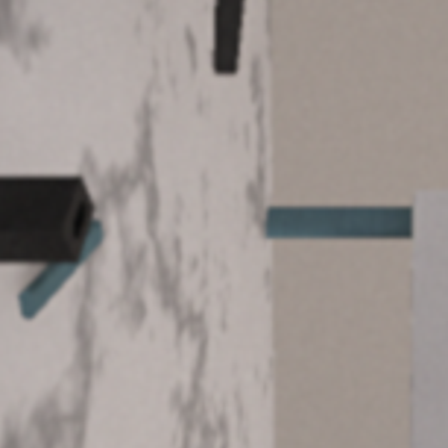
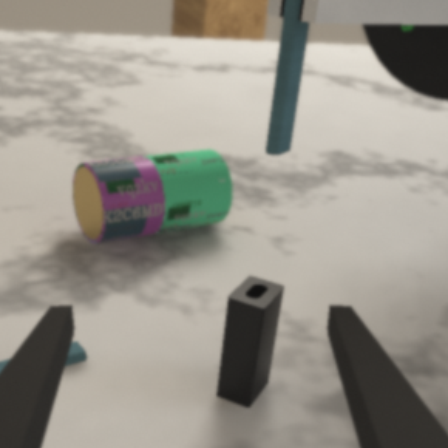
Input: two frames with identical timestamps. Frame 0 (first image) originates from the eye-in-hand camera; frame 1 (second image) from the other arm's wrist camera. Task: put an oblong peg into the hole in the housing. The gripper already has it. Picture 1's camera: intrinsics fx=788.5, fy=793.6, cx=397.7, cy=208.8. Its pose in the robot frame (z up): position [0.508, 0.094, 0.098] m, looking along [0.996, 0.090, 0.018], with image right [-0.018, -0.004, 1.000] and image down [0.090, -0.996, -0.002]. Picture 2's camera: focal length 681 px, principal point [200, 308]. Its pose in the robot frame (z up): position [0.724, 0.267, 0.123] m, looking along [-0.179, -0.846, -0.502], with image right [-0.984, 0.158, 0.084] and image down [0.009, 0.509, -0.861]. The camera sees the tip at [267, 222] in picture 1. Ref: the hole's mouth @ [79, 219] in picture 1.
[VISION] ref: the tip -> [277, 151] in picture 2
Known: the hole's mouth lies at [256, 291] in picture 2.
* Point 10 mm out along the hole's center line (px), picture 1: [127, 219]
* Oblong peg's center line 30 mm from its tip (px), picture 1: [409, 221]
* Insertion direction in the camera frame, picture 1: [-1.00, 0.00, -0.02]
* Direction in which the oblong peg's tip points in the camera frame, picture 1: [-1.00, 0.00, -0.02]
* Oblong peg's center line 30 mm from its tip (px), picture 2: [296, 22]
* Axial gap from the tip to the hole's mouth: 39.6 mm
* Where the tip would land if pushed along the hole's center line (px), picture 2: [258, 289]
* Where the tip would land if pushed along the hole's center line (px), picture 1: [78, 222]
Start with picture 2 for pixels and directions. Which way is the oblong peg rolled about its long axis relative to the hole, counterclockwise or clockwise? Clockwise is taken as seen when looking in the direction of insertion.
Clockwise
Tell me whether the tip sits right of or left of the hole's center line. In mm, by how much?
Right, 0.3 mm
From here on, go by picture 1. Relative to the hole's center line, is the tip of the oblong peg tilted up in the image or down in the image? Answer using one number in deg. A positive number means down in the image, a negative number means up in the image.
0
